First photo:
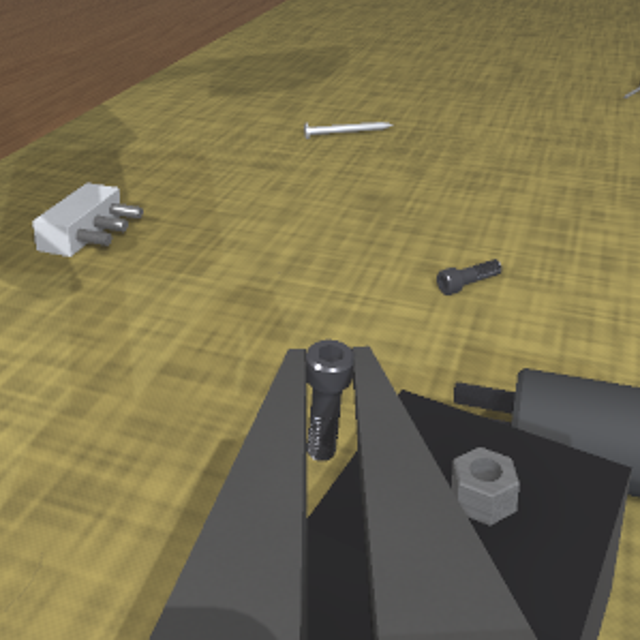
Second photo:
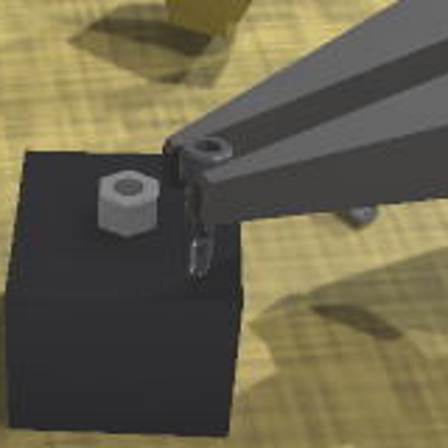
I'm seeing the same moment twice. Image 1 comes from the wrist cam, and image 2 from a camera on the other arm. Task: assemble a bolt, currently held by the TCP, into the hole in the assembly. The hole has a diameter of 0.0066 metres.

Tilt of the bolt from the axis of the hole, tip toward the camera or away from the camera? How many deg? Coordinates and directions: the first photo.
away, 4°
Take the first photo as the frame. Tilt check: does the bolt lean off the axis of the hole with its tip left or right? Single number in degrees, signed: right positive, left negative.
-4
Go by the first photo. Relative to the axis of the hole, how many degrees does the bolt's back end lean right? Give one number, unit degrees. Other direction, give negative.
4
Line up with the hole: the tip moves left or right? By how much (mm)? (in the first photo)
right, 33.0 mm
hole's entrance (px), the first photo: [485, 469]
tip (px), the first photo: [321, 451]
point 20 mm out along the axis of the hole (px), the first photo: [493, 387]
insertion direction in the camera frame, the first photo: [-0.01, 0.93, 0.36]
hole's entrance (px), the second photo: [128, 187]
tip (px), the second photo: [194, 268]
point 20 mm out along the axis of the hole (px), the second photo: [132, 98]
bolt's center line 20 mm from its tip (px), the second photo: [204, 171]
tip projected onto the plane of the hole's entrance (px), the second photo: [193, 277]
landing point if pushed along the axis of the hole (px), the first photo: [321, 458]
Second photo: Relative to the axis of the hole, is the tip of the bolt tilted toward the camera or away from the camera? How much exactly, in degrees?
toward, 5°
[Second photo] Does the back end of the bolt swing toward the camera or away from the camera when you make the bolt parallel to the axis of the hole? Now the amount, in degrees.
toward, 5°
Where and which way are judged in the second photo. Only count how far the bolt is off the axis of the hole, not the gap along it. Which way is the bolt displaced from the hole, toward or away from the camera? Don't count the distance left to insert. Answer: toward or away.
toward
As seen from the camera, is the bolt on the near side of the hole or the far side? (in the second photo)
near
